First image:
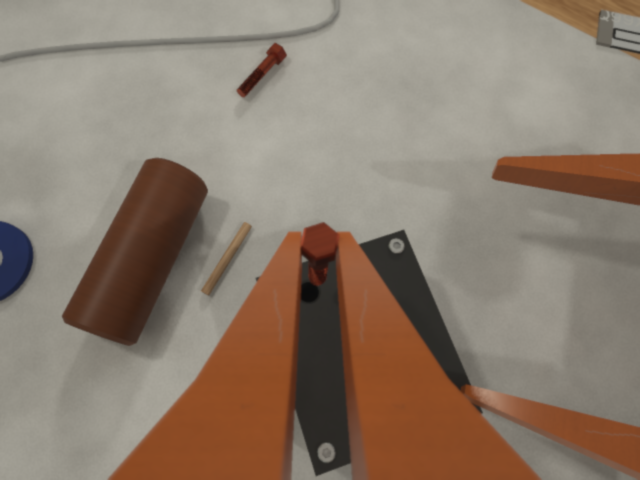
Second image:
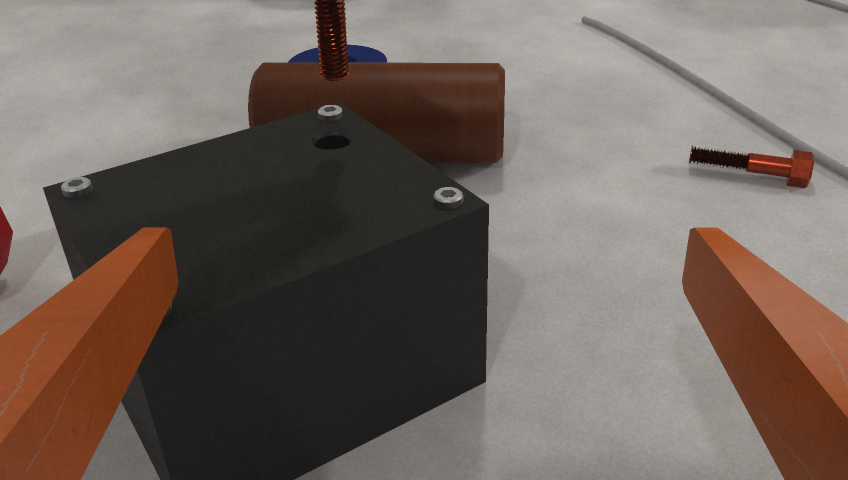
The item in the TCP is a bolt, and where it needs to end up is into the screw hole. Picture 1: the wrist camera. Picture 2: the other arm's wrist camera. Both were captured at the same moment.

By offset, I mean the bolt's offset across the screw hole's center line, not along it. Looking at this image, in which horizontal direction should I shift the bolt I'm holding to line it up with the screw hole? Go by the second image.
To the left.
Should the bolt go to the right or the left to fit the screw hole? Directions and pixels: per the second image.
It should go to the left.
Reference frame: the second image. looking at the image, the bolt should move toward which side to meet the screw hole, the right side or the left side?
the left side
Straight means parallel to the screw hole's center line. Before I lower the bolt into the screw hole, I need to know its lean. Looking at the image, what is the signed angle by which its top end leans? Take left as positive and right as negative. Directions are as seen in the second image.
-2°
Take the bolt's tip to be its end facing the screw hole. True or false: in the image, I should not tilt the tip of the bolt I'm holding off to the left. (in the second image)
True
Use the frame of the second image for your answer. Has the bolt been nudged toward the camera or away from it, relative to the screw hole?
Toward it
